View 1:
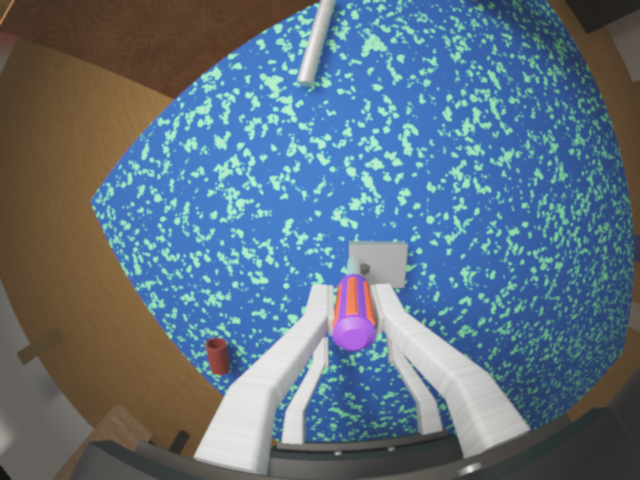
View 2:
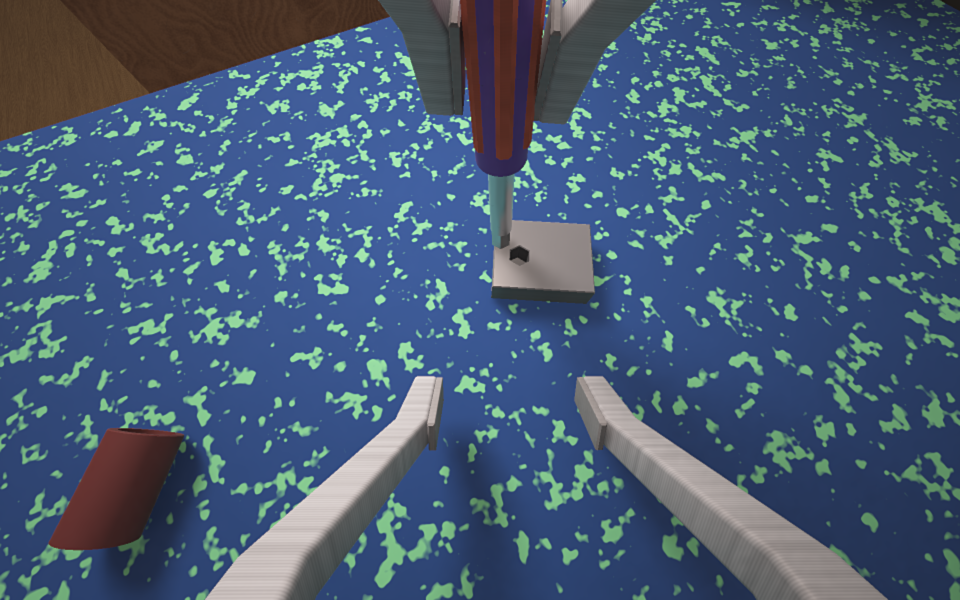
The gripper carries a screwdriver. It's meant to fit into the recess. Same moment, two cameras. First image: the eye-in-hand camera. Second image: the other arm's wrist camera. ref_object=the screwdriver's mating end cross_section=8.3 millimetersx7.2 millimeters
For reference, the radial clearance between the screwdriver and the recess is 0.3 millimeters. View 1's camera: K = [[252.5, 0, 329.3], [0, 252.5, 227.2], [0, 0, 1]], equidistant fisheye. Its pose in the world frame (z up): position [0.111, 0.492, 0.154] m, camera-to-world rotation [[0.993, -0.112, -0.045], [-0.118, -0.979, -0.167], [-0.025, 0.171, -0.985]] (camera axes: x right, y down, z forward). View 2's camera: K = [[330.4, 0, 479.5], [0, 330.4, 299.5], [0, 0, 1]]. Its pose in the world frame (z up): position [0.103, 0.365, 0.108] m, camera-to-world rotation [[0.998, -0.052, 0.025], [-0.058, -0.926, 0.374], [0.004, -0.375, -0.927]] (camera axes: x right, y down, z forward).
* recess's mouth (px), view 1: (364, 269)
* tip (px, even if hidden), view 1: (353, 261)
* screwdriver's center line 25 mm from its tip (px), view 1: (353, 273)
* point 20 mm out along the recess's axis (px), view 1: (368, 280)
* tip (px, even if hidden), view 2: (501, 241)
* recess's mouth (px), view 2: (519, 255)
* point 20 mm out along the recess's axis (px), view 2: (526, 227)
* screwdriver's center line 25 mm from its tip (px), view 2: (501, 201)
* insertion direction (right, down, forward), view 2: [0.00, 0.38, 0.93]
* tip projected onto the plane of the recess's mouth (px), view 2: (500, 241)
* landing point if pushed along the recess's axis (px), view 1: (353, 261)

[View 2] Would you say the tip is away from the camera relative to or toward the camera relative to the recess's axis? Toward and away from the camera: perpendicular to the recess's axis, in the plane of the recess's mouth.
away

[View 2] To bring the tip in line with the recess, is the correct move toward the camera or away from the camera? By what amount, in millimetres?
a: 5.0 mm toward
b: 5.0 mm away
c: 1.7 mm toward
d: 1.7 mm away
a

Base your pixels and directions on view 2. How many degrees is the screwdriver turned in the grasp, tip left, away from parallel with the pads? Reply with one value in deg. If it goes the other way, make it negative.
-5

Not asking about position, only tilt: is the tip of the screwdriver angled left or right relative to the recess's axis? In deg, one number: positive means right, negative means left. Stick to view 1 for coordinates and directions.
3

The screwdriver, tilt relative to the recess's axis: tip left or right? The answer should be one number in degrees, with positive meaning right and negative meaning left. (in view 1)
3
